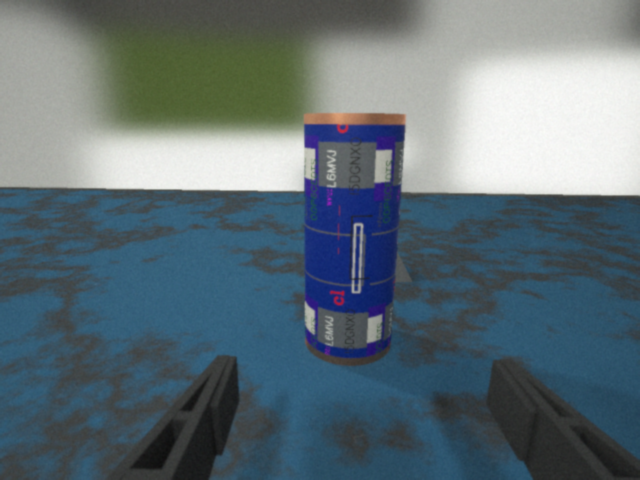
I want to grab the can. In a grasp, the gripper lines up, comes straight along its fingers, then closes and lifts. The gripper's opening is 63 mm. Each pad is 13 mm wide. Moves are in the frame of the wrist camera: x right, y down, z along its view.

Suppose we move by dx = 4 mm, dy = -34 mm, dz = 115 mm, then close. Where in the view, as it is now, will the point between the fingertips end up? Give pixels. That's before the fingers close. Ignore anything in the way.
[346, 241]

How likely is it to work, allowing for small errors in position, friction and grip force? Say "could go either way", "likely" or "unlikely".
could go either way

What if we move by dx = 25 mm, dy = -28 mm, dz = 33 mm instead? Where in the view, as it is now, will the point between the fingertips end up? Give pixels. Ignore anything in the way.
[425, 262]

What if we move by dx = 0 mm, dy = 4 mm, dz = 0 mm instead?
[363, 393]

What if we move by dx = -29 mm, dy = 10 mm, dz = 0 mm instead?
[250, 417]

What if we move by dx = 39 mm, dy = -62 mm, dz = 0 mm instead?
[517, 133]

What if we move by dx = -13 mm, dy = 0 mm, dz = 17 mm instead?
[312, 359]

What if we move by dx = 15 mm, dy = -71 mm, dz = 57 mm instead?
[385, 152]

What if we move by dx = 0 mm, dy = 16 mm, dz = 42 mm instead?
[349, 380]

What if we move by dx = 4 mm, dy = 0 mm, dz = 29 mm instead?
[365, 346]
